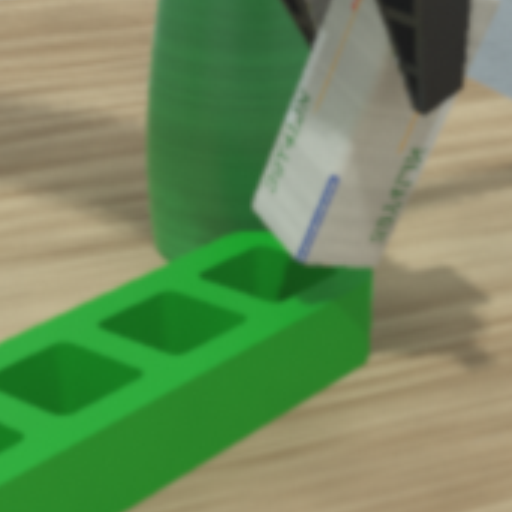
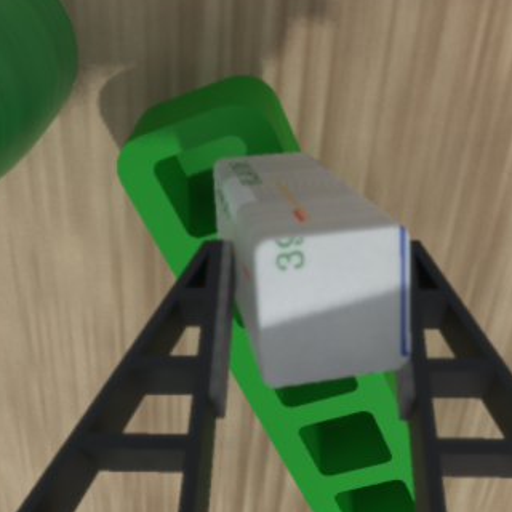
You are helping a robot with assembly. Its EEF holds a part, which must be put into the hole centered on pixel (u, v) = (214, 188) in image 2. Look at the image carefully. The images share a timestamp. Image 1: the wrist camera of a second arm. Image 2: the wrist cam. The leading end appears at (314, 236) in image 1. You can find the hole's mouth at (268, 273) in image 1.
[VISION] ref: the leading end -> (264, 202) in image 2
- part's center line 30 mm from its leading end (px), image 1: (370, 105)
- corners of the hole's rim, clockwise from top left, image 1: (192, 276), (259, 243), (343, 269), (277, 304)
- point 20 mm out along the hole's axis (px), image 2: (202, 233)
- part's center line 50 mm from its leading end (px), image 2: (320, 283)
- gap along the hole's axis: 12 mm
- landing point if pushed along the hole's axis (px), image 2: (267, 176)
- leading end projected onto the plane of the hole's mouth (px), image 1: (313, 291)
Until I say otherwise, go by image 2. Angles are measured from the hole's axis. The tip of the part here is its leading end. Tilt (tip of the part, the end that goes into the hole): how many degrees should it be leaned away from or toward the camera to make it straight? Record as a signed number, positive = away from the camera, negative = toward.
-18°
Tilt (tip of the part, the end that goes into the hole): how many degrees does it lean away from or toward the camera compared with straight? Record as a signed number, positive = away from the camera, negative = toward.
18°
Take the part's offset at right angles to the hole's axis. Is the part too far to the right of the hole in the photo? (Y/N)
Y
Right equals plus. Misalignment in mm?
12 mm
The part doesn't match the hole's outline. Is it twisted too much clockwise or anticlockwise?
clockwise
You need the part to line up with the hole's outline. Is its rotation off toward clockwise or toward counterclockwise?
It's off toward clockwise.
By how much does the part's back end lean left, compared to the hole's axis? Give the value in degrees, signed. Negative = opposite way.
-10
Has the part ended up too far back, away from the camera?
No
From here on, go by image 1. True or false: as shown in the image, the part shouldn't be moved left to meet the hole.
False
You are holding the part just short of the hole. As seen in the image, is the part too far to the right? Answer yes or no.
Yes
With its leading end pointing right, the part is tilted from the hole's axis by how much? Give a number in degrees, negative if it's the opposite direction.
-21
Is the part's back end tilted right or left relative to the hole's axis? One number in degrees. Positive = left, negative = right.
-21
